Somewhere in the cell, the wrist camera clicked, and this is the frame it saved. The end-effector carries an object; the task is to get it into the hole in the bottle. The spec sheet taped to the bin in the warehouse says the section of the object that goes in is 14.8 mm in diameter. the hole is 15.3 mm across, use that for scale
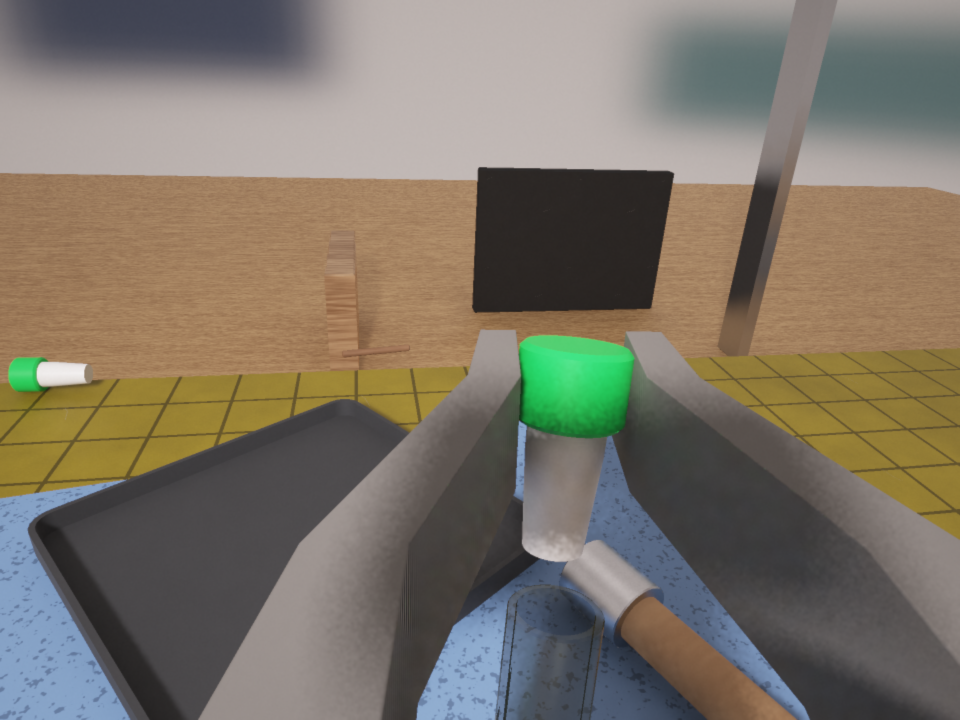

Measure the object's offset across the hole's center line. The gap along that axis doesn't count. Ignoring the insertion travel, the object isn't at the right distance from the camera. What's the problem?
It's too far from the camera.
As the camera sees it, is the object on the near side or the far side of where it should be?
the far side
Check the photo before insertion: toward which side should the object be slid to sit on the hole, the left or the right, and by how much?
The right, 2.2 mm
